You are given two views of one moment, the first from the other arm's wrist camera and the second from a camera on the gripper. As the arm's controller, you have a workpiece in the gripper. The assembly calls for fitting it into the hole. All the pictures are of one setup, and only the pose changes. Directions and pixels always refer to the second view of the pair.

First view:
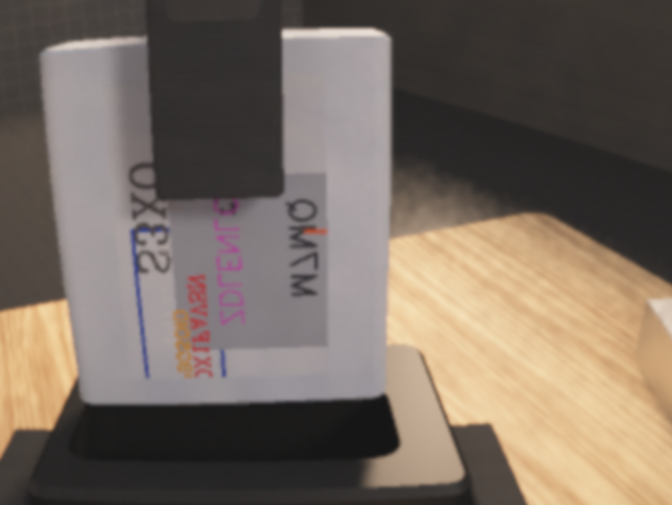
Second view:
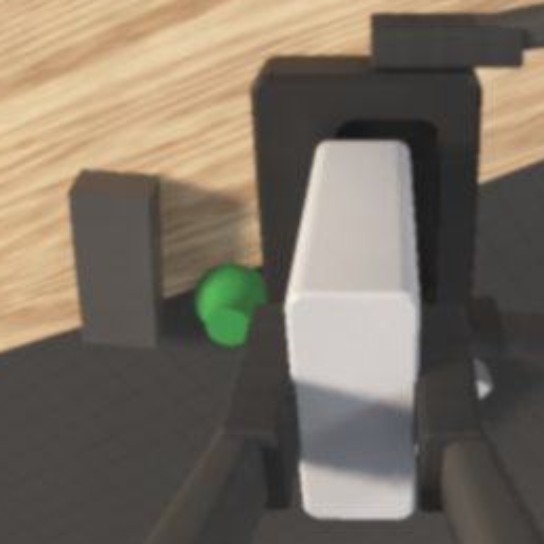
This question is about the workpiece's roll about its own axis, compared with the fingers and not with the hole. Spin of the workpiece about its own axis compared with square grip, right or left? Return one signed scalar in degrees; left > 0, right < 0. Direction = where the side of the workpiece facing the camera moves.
0

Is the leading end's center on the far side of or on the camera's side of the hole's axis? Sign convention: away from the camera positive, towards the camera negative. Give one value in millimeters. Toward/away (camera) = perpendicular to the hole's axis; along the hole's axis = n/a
0

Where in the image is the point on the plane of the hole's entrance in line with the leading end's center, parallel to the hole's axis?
(364, 231)

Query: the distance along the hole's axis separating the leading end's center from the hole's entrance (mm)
6 mm

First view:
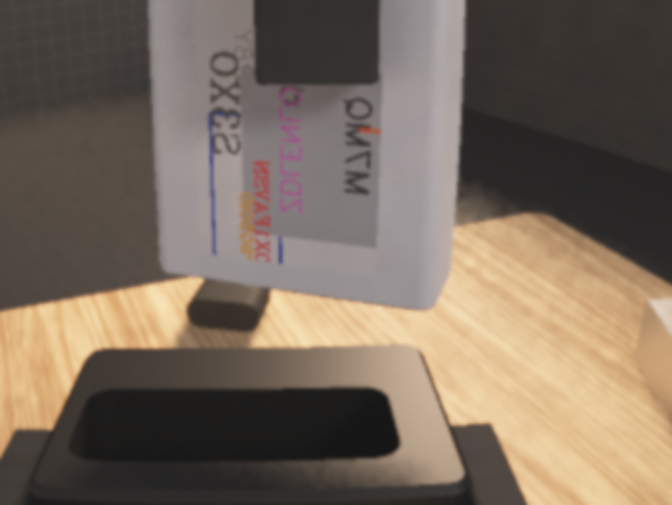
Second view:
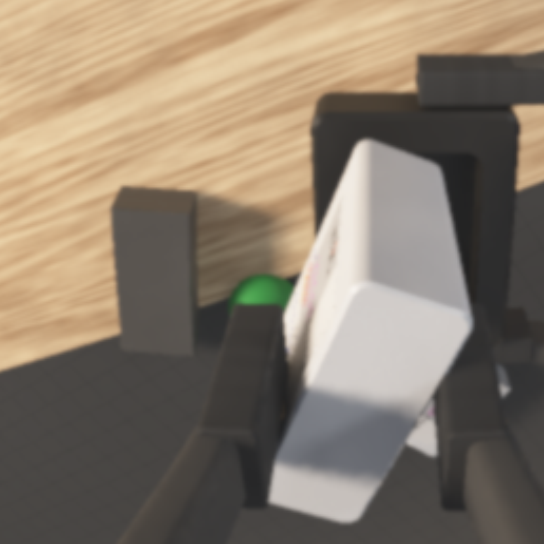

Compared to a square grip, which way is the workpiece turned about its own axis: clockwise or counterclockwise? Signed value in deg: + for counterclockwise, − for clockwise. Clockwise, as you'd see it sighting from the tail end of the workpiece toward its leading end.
-22

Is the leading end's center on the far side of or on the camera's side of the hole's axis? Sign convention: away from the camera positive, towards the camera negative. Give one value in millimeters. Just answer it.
-13

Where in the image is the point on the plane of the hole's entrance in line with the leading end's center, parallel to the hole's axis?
(361, 208)

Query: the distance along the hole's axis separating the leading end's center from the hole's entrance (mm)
19 mm
